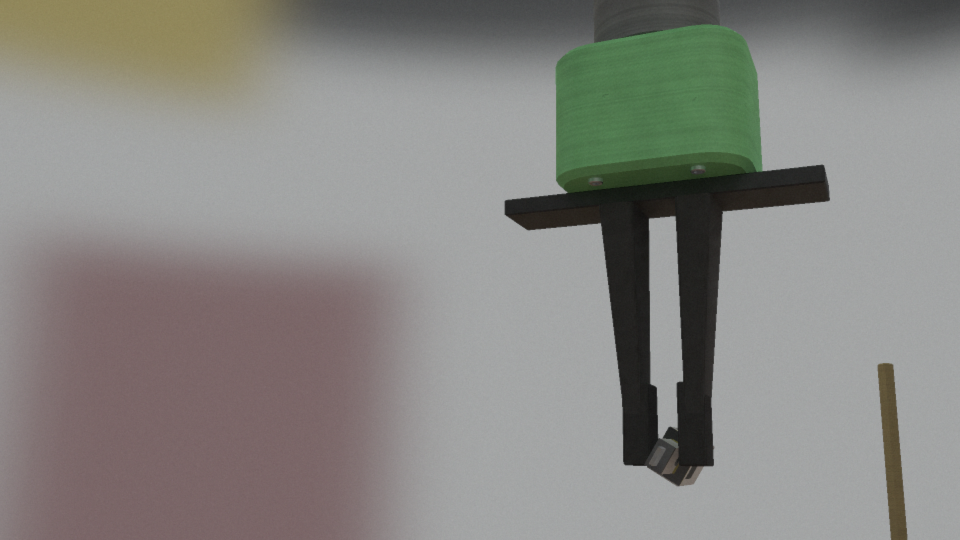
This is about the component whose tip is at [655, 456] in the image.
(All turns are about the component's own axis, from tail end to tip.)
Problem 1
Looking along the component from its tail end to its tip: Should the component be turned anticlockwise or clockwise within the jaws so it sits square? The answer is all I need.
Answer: clockwise
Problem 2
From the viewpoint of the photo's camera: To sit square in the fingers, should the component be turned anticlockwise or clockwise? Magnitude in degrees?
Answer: 32° anticlockwise
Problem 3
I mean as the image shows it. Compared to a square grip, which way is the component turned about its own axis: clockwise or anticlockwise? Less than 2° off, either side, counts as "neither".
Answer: clockwise
